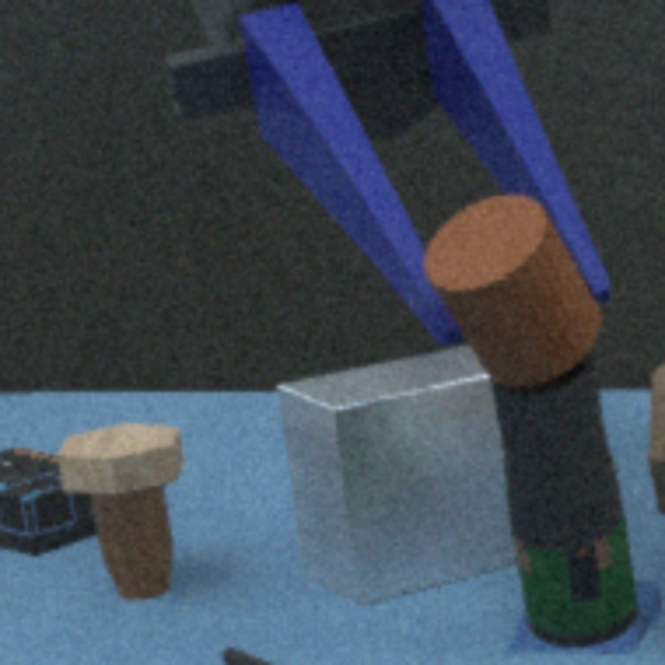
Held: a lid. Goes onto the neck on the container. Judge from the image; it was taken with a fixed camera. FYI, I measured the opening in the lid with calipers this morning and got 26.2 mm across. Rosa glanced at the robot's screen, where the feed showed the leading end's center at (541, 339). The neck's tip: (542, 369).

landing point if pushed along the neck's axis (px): (546, 372)
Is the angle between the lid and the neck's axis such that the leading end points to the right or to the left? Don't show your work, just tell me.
right
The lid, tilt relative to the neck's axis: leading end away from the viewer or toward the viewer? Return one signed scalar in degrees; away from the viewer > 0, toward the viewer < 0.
13
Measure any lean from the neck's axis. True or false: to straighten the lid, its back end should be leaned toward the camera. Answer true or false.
false
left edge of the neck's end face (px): (492, 377)
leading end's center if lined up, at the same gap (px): (537, 336)
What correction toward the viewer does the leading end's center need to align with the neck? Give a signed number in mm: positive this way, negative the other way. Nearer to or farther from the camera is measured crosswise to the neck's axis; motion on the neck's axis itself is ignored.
-1.6
